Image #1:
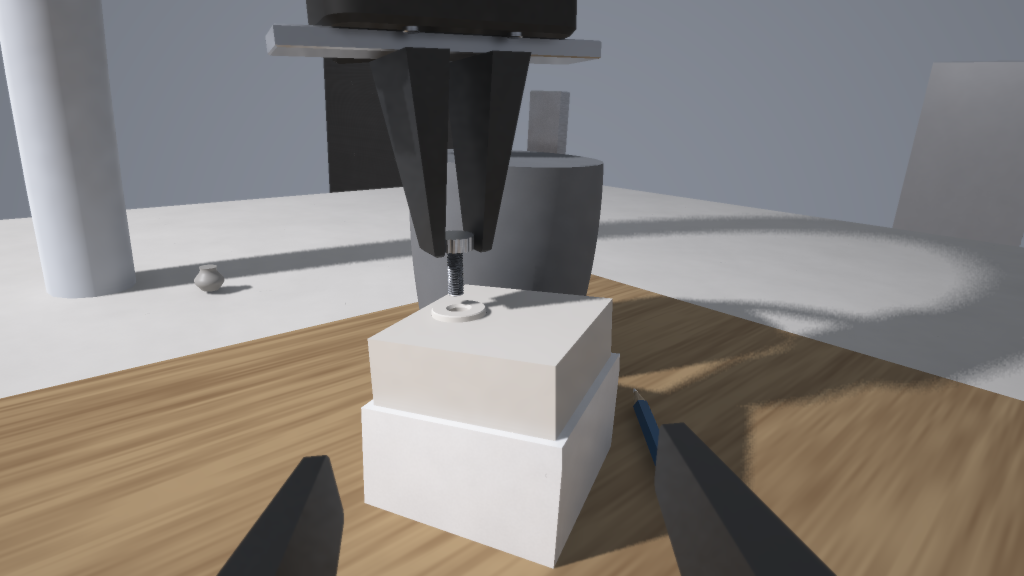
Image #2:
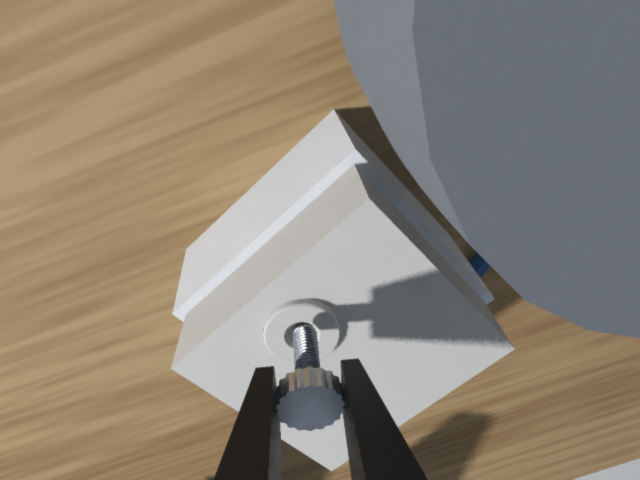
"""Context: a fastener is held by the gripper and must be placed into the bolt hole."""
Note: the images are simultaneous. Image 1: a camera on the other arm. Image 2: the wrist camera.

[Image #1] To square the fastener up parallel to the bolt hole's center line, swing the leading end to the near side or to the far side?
Near side

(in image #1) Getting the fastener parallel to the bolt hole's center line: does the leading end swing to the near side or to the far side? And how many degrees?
3.4 degrees to the near side

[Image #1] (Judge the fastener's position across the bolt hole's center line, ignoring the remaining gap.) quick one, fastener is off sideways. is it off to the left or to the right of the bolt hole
to the left

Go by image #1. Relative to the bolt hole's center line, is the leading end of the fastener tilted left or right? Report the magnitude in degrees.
1.2 degrees left

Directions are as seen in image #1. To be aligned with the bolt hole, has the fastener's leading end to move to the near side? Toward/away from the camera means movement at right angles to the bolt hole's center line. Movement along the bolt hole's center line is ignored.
Yes

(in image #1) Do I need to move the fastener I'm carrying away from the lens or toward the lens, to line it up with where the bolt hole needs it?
I need to move it toward the lens.
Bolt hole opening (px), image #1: (458, 307)
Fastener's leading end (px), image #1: (455, 293)
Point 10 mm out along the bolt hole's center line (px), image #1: (457, 281)
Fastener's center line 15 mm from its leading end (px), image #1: (454, 255)
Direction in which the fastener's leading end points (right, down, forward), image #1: [-0.01, 0.94, 0.33]
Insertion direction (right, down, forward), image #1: [0.02, 0.96, 0.27]
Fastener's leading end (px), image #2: (304, 333)
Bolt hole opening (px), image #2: (302, 336)
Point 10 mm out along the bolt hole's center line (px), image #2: (304, 363)
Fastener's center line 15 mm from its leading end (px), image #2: (308, 380)
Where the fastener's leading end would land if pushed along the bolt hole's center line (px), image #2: (304, 323)
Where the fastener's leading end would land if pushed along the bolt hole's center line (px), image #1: (456, 304)

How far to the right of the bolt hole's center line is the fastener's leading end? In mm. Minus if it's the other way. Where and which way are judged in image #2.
1

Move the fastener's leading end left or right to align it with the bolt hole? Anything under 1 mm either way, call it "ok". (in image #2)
ok
